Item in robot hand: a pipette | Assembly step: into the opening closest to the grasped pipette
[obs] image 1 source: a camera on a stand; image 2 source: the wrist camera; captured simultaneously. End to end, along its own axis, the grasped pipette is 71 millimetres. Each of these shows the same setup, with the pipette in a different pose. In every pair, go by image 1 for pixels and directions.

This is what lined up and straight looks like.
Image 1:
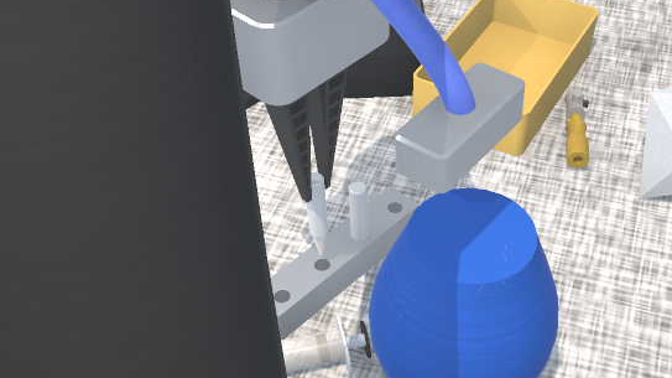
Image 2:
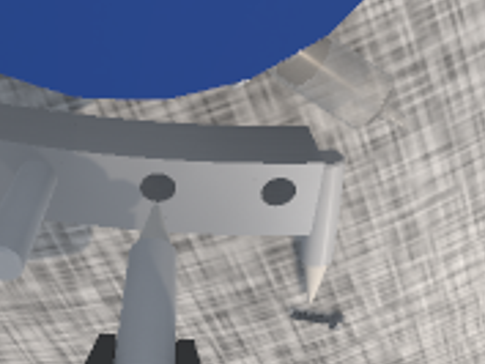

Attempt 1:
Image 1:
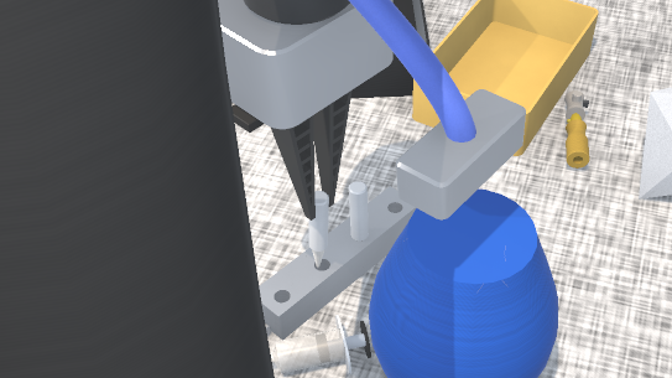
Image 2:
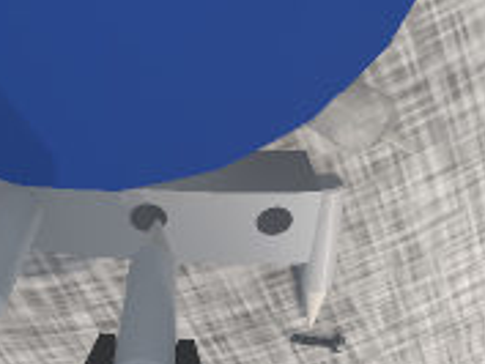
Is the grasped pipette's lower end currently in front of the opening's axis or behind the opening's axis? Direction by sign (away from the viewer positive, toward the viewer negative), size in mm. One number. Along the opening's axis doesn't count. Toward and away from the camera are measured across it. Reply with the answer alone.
-0.9

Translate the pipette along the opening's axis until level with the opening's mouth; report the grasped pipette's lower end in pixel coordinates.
x=318, y=266

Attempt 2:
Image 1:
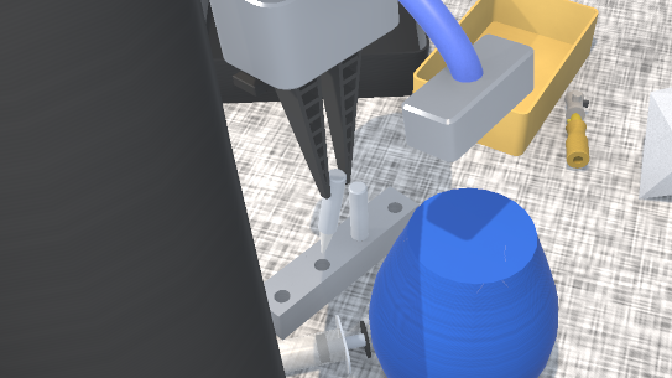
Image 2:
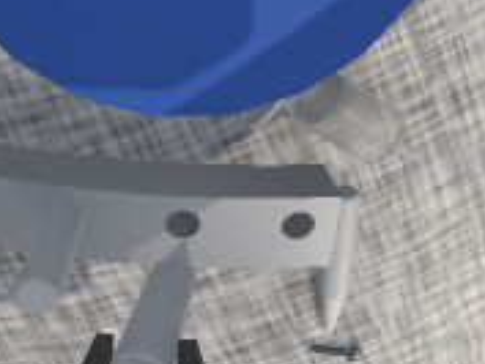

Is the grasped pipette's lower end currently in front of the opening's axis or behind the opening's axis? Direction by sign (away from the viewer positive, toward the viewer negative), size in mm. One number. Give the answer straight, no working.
-1.9

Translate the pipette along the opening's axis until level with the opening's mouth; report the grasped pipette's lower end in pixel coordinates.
x=324, y=266
